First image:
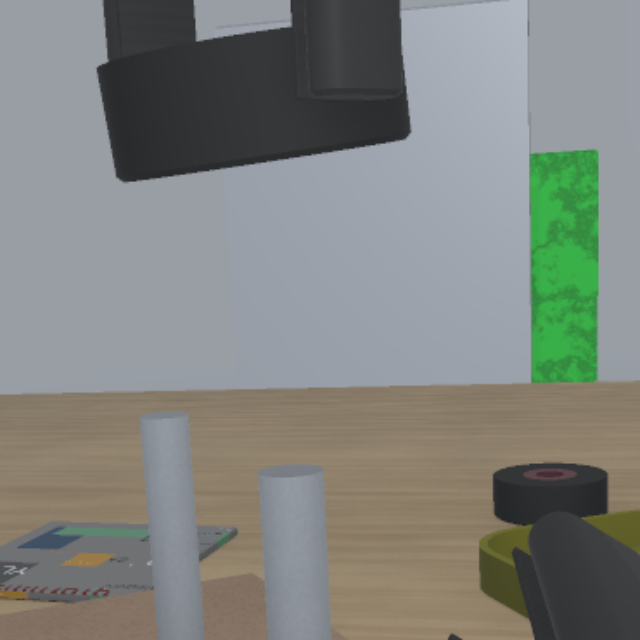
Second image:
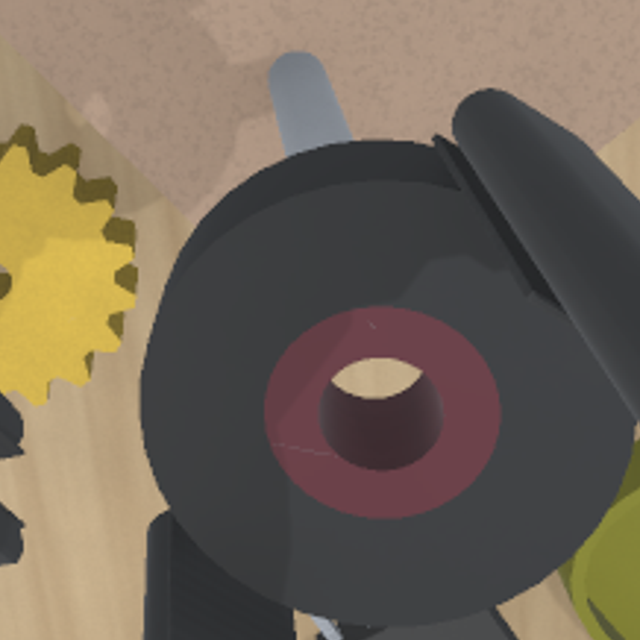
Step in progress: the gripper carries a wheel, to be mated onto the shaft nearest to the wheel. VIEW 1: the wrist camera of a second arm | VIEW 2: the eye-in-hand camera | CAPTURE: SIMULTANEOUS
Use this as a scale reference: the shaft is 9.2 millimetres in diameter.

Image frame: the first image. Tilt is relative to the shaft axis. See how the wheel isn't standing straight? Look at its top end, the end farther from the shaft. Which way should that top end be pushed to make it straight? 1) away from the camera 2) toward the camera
1
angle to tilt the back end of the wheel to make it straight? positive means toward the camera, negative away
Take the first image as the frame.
-4°
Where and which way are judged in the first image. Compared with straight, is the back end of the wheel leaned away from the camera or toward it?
Toward the camera
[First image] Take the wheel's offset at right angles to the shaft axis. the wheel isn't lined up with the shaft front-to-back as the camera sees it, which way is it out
forward, toward the camera
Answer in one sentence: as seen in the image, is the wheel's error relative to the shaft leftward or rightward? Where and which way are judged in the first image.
Its error is leftward.
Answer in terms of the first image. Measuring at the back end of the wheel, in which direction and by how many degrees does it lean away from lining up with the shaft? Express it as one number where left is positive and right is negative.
+5°
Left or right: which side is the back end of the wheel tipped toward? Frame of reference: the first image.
Left
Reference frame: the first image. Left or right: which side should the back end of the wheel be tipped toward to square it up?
Right
